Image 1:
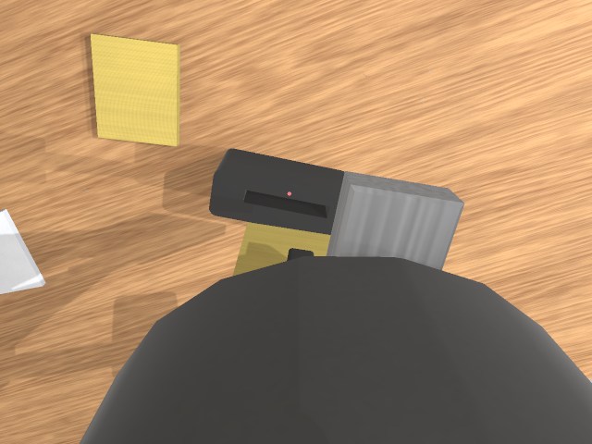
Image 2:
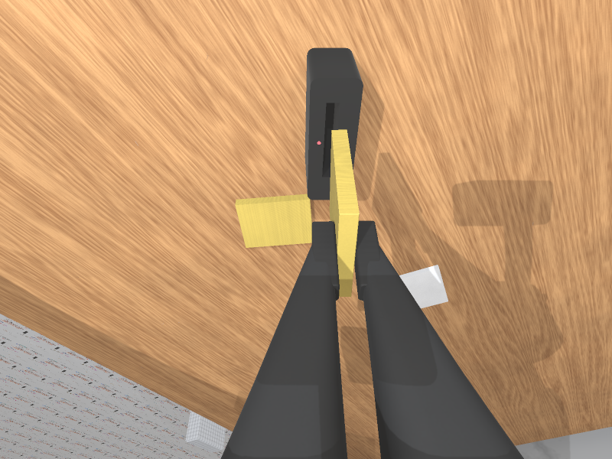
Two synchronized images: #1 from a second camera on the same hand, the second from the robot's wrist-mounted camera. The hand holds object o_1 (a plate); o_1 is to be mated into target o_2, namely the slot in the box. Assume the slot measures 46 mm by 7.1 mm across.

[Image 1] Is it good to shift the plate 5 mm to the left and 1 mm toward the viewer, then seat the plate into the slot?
Not yet. Tilt the plate's rear end 2° away from the viewer, pivoting on its leading end. Twist it 2° clockwise, as seen from its rear end. Then make that move, and guide it straight in.
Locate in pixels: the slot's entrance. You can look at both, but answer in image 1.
[286, 204]
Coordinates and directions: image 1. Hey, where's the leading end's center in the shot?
[296, 236]
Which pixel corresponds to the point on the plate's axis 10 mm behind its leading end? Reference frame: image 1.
[296, 245]
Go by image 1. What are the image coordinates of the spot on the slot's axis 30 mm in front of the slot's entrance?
[285, 228]
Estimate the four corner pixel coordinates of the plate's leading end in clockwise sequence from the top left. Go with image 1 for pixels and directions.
[247, 221], [346, 237], [343, 250], [245, 235]
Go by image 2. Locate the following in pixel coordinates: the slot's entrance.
[330, 142]
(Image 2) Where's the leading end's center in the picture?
[337, 172]
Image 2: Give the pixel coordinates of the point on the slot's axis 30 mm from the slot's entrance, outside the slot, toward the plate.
[335, 174]
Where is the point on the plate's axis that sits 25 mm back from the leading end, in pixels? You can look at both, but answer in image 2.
[340, 206]
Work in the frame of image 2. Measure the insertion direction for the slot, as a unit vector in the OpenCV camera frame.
[-0.03, -0.69, 0.73]
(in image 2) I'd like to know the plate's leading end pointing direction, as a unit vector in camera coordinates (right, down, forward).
[0.00, -0.69, 0.72]
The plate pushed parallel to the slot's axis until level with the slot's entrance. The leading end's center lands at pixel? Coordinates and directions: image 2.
[331, 134]
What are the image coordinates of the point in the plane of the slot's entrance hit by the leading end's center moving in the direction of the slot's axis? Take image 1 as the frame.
[296, 206]
